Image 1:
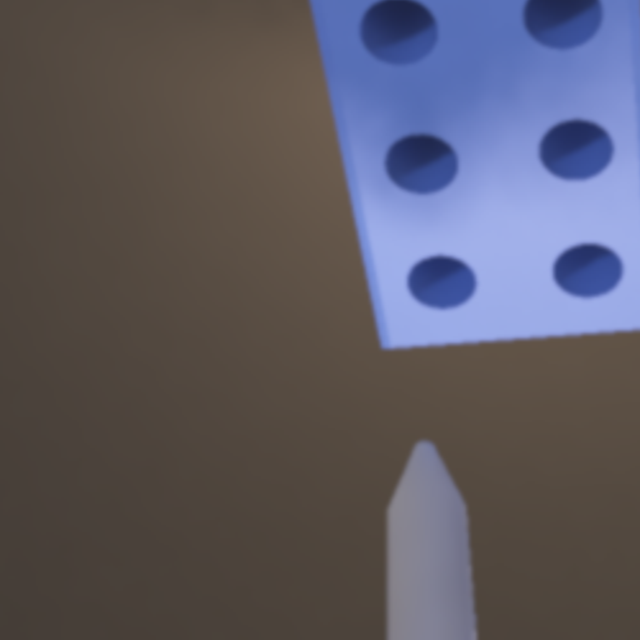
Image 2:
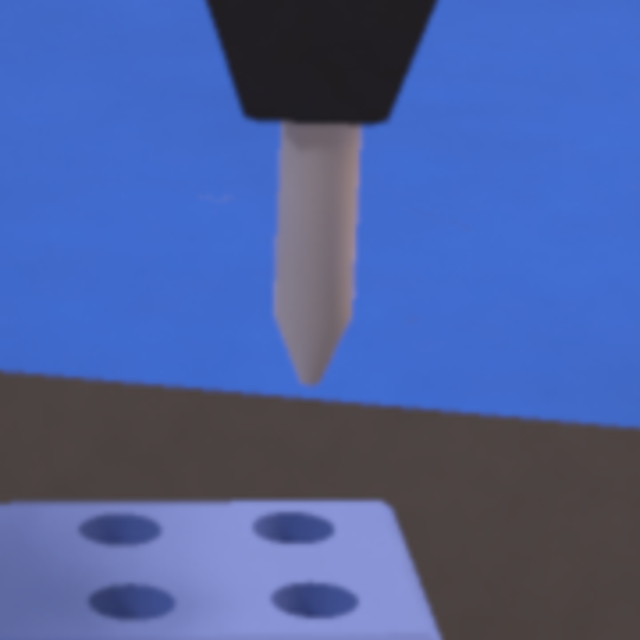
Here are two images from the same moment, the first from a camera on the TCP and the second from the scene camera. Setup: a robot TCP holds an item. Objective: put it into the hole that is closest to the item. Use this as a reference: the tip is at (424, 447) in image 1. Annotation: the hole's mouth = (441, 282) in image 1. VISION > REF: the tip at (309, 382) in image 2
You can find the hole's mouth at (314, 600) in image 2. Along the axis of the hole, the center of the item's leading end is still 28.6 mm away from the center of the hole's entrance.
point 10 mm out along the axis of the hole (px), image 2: (317, 524)
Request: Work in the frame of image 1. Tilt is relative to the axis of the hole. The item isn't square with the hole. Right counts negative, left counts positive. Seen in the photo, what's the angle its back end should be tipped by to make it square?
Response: 5°
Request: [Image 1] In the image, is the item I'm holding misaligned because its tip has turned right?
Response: No
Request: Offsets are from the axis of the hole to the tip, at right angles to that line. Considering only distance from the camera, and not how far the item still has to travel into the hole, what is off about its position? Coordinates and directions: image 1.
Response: It is too close to the camera
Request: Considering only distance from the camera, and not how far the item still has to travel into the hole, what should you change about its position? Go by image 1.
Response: Move it farther from the camera
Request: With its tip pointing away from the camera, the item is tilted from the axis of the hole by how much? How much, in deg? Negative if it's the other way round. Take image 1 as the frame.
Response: 0
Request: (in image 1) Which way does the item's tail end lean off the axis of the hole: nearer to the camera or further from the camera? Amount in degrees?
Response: 0 deg
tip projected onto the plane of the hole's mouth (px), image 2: (300, 604)
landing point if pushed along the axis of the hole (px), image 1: (432, 274)
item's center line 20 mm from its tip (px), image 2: (316, 216)
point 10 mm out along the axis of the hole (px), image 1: (439, 336)
